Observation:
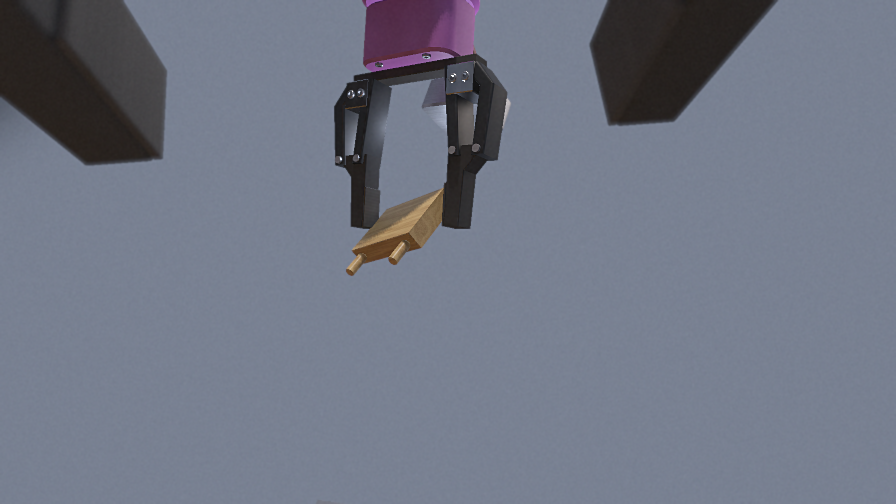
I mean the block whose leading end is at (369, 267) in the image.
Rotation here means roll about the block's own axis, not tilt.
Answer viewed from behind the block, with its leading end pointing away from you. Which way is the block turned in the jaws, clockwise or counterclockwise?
clockwise

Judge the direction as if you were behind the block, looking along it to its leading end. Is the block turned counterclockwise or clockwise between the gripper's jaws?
clockwise

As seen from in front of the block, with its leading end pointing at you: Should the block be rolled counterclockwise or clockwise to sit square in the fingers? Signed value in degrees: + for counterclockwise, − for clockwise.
-19
